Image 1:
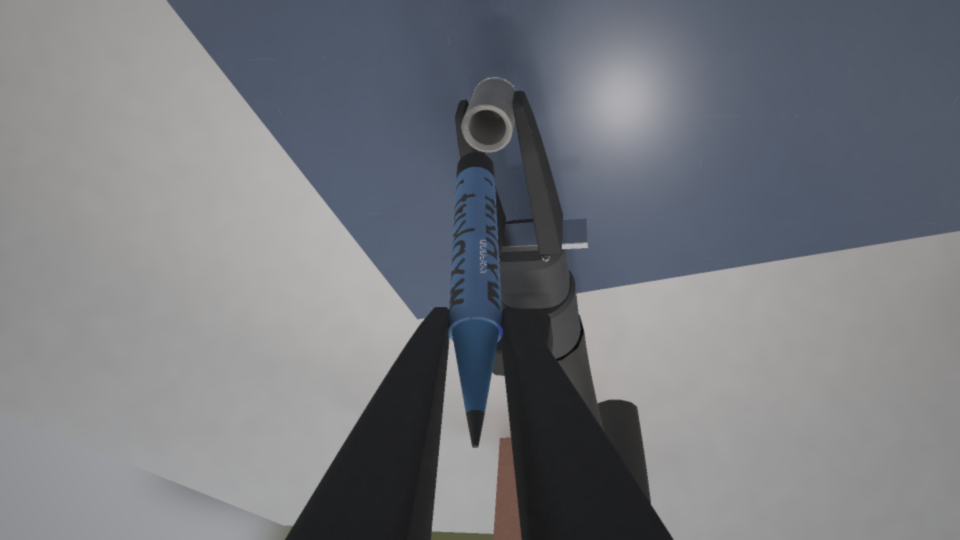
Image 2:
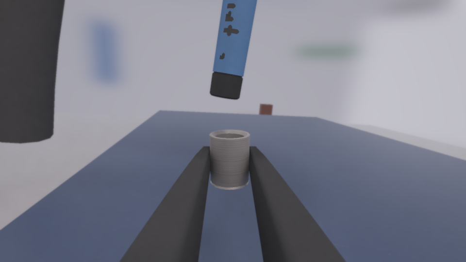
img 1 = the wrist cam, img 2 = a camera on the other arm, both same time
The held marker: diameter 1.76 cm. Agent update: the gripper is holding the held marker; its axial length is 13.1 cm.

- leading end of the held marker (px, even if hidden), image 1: [475, 167]
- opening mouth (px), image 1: [486, 129]
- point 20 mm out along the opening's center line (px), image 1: [480, 151]
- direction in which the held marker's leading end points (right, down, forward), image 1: [0.01, -0.73, 0.68]
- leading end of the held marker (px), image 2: [224, 97]
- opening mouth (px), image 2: [229, 133]
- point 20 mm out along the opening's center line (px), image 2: [229, 101]
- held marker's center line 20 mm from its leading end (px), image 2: [230, 61]
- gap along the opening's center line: 23.2 mm
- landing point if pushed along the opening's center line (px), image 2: [224, 136]
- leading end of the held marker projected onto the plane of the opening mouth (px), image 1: [483, 142]
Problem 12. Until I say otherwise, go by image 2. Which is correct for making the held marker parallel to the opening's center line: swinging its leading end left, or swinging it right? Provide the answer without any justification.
right
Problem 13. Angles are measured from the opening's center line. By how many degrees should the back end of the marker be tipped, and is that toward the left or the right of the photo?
10°, toward the left.
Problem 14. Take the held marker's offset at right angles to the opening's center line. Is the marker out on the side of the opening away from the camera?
No
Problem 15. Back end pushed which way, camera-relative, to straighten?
Away from the camera.
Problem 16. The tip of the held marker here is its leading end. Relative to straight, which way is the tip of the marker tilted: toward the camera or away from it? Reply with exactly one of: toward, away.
away
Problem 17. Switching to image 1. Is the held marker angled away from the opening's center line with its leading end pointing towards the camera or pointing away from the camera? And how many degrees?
3° away
